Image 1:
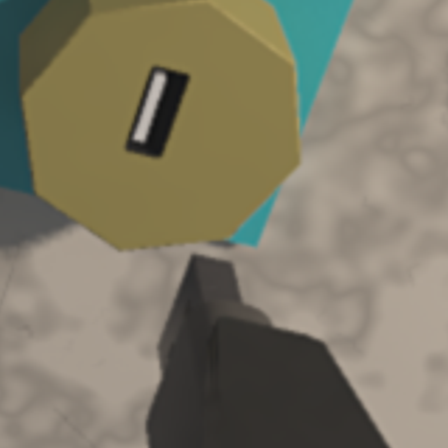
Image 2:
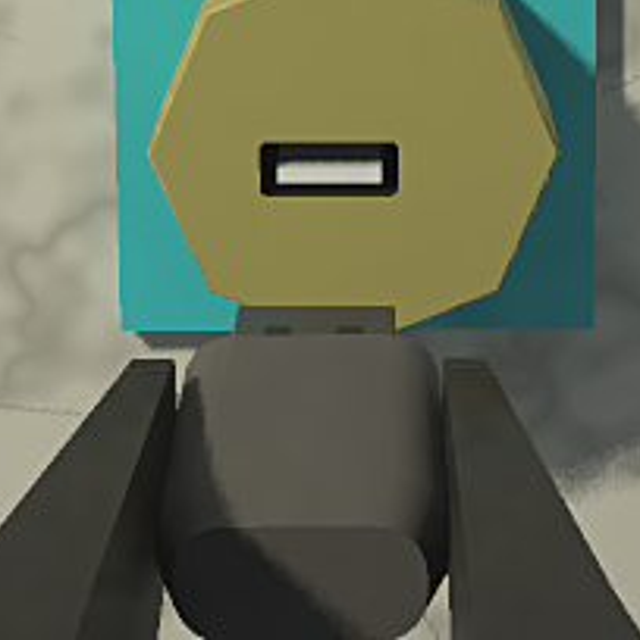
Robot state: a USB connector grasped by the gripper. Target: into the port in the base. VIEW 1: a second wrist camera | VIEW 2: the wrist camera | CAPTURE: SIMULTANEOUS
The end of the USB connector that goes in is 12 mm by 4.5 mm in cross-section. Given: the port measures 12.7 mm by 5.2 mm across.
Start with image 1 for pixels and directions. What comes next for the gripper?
It's lined up and straight, so guide it straight in.
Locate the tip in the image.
(194, 304)
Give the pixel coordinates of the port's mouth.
(156, 112)
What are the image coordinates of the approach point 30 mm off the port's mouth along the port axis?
(180, 237)
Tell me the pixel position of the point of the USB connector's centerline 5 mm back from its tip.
(200, 333)
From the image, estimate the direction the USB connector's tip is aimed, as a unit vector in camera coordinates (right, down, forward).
[0.00, -0.40, 0.92]
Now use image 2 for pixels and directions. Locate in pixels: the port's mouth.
(328, 169)
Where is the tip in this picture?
(316, 333)
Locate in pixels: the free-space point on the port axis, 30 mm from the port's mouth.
(322, 275)
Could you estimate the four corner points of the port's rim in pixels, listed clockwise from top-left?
(259, 142), (398, 141), (398, 195), (260, 196)
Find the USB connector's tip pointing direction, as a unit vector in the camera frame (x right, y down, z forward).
[0.02, -0.18, 0.98]
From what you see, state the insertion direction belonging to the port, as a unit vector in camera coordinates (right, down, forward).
[0.02, -0.18, 0.98]
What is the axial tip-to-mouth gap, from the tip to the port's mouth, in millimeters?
43 mm
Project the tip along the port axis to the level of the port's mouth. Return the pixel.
(326, 169)
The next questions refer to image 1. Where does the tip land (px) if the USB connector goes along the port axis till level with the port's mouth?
(157, 111)
